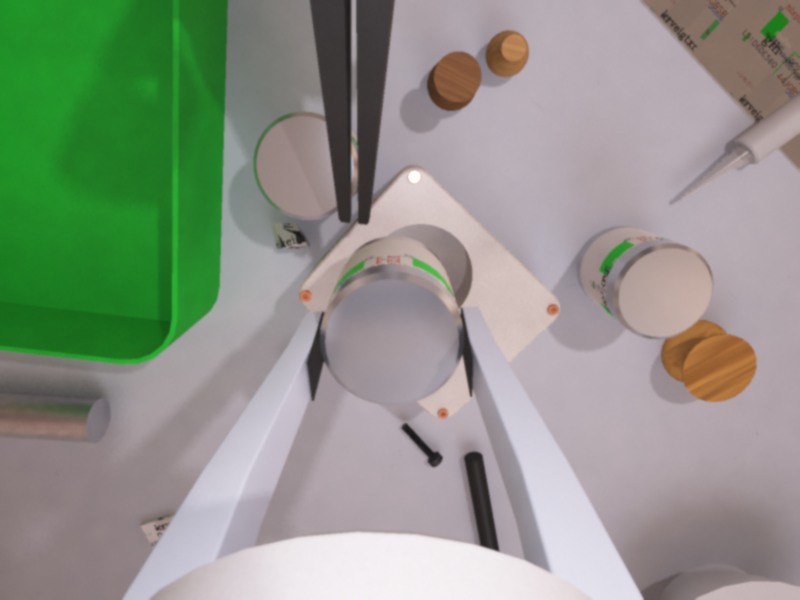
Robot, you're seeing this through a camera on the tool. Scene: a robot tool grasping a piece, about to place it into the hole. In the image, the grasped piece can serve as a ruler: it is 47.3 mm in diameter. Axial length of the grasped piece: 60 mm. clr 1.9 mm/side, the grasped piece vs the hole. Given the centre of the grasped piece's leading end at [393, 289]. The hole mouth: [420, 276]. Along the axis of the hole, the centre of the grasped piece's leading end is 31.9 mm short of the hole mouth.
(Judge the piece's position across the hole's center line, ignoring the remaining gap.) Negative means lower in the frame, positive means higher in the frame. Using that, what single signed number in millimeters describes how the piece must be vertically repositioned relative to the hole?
-1.9 mm
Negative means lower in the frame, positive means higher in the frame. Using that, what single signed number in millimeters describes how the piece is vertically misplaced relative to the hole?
+1.9 mm
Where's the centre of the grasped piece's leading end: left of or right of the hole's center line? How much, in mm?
12.3 mm left
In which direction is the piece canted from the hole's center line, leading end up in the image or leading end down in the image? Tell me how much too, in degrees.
2 degrees up
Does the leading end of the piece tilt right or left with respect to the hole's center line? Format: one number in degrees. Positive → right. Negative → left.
-1
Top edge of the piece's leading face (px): [393, 239]
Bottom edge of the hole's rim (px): [419, 325]
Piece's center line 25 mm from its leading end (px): [393, 308]
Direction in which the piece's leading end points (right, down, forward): [0.00, -0.31, 0.95]
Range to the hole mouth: 26.2 cm
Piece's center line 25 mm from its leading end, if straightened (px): [392, 305]
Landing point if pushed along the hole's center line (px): [395, 272]
